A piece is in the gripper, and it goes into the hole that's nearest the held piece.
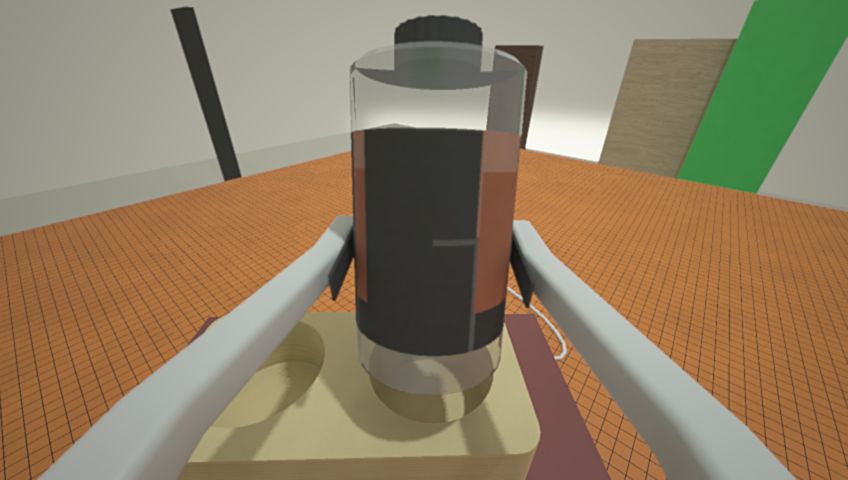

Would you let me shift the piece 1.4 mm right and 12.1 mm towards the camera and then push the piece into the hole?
Not yet. That move goes the wrong way. Tilt the piece's back end 17° towards the camera, pivoting on its leading end. Move the piece 1.4 mm right and 12.1 mm away from the camera. Then guide it straight in.
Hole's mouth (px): [431, 361]
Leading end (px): [428, 348]
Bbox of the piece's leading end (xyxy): [361, 318, 495, 394]
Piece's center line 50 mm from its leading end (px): [431, 240]
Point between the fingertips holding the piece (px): [432, 228]
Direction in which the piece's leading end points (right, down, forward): [-0.02, 0.97, 0.23]
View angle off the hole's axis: 39°
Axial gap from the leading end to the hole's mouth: 23.3 mm
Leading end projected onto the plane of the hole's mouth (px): [427, 382]
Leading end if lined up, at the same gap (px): [432, 328]
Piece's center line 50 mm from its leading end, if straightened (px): [431, 255]
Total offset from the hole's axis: 12.2 mm
